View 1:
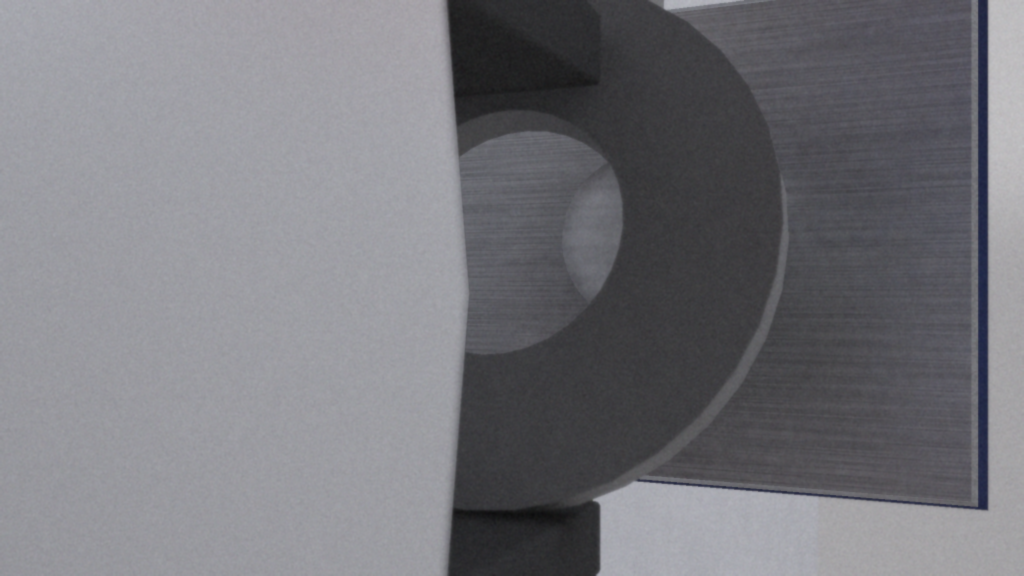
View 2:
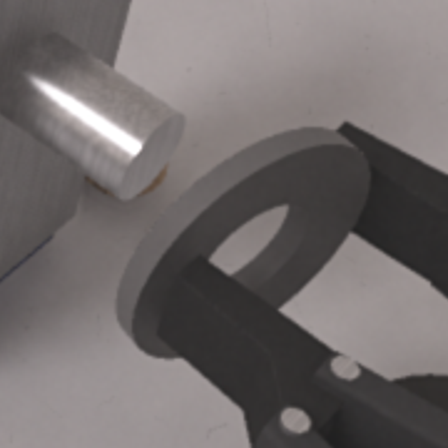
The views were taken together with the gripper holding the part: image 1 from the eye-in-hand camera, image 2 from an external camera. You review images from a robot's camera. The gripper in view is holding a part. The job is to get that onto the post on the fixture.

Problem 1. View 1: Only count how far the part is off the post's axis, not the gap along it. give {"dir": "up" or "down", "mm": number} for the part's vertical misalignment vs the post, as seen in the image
{"dir": "down", "mm": 2.6}

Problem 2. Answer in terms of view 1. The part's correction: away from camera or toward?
Toward the camera.

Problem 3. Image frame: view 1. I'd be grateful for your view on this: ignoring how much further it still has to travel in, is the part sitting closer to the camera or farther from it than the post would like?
farther

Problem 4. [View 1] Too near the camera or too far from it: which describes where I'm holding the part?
Too far from it.

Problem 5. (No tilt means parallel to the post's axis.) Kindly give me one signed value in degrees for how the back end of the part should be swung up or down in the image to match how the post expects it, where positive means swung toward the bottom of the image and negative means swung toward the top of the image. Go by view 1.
+16°

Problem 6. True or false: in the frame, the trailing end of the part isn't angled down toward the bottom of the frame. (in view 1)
True

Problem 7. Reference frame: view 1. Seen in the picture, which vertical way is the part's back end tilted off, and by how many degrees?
Up, 16°
